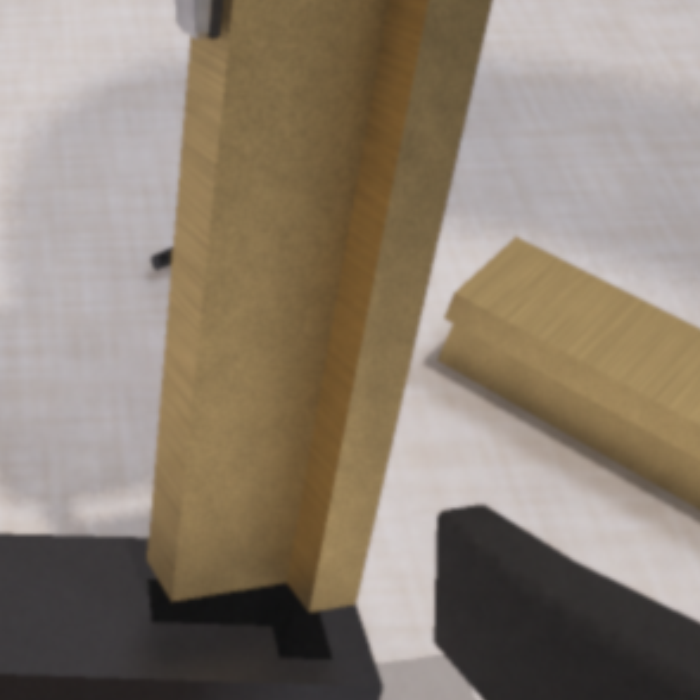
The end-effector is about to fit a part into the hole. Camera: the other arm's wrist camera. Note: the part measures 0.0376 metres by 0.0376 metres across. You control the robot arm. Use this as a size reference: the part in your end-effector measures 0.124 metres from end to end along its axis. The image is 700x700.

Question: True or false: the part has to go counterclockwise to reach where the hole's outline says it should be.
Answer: False.
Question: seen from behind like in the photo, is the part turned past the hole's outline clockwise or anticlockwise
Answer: anticlockwise
